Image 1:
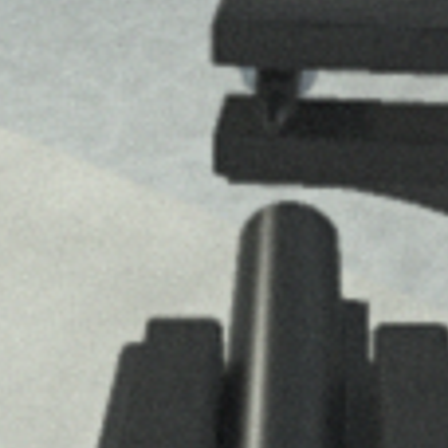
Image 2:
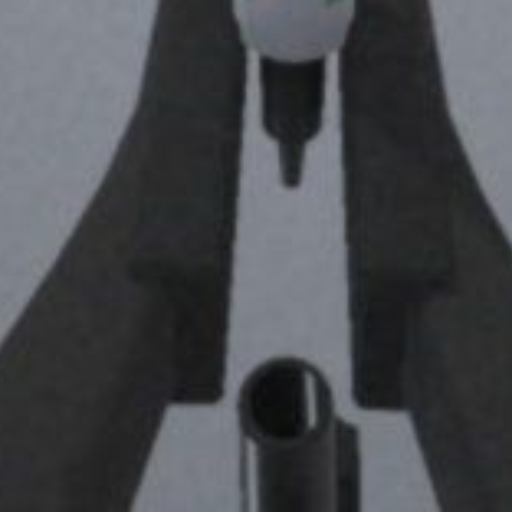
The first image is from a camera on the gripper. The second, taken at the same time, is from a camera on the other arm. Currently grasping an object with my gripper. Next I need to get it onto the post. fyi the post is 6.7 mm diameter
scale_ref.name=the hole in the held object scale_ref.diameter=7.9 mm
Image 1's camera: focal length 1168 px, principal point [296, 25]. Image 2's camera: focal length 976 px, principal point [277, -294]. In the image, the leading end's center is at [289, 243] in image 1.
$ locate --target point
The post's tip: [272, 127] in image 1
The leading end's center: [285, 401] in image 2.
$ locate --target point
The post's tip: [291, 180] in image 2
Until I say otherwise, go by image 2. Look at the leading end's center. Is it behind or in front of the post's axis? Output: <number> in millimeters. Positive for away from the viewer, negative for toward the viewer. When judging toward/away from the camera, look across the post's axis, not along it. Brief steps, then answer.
Image 2: leading end at [285, 401], post at [291, 180]
Image 1: leading end at [289, 243], post at [272, 127]
Let g be the gap along the axis, d the offset away from image 2's camera, and s the offset to the right in image 2
s ≈ -0.3 mm
In image 2 it looks 21.2 mm out along the axis: 0.69 g - 0.73 d = 21.2
In image 1 it looks 3.1 mm across the axis (right is positive): -1.0 d + 0.09 s = 3.1
Solving: g = 27.4 mm, d = -3.1 mm
So: -3.1

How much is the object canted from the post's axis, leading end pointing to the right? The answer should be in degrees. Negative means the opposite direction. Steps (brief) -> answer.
Leading end at [285, 401]
10 mm back along its center line: [288, 464]
If it were straight, that would be at [284, 462]
The difference has a component of 4.0 px to the right
At about 9.03 px/mm, that's 4.0 / 9.03 = 0.4 mm
Its rear end leans asin(0.4 / 10) = 2° that way, so its leading end points to the left
So: -2

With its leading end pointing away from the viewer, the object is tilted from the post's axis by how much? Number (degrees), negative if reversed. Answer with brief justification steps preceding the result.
Leading end at [285, 401]
10 mm back along its center line: [288, 464]
If it were straight, that would be at [284, 462]
The difference has a component of 1.4 px toward the viewer
At about 9.76 px/mm, that's 1.4 / 9.76 = 0.1 mm
Its rear end leans asin(0.1 / 10) = 1° that way, so its leading end points away from the viewer
So: 1

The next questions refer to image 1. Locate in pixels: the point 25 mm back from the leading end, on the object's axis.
[282, 414]

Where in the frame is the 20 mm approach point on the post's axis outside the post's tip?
[263, 207]

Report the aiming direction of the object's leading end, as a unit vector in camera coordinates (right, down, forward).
[0.02, -0.39, 0.92]

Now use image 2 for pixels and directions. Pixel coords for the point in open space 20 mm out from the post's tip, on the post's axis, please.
[289, 322]

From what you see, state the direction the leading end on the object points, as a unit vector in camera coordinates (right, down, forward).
[-0.04, -0.94, -0.34]

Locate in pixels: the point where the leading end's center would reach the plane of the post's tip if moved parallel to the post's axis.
[287, 206]

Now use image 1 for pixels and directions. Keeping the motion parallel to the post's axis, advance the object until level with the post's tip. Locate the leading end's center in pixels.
[297, 126]
